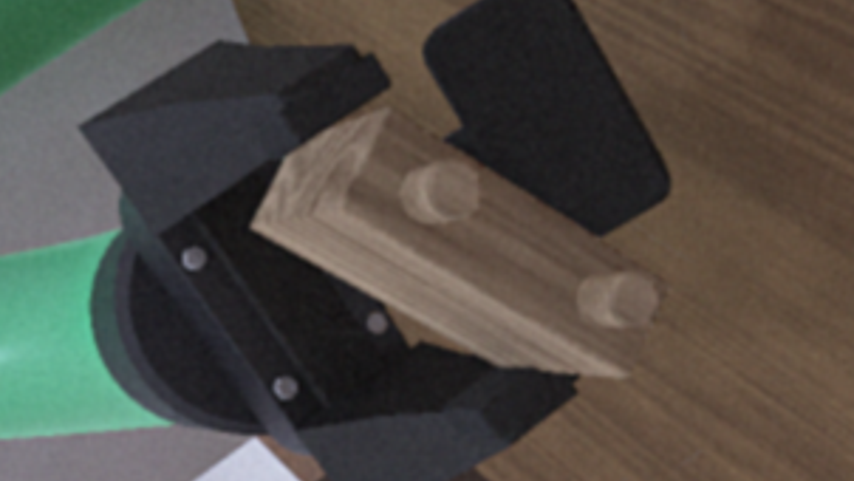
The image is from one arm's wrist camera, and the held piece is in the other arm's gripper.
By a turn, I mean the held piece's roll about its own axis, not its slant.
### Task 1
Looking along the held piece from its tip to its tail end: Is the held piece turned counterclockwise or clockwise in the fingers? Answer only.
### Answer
Counterclockwise
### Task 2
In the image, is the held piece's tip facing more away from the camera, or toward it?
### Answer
Toward
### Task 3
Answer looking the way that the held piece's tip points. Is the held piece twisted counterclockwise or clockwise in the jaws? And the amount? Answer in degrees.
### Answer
Clockwise, 28.1°
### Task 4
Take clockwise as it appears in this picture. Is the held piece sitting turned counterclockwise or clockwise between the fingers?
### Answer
Counterclockwise
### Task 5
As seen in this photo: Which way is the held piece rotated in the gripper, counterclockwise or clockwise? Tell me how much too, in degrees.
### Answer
Counterclockwise, 28.1°
